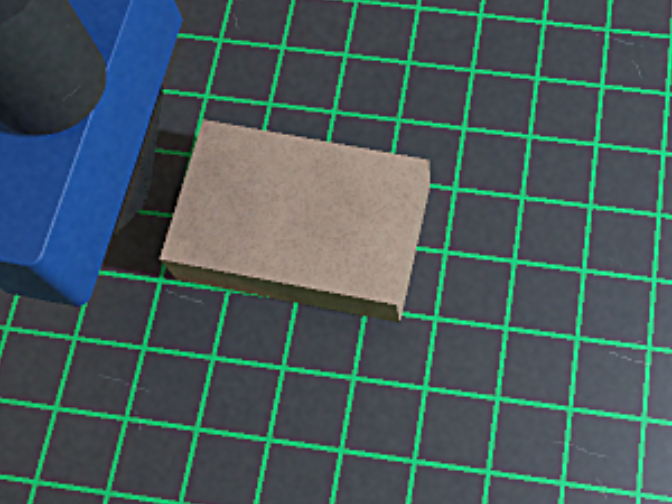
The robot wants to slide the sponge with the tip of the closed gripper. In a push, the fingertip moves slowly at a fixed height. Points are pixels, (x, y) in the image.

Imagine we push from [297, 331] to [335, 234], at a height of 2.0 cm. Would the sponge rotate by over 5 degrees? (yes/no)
yes
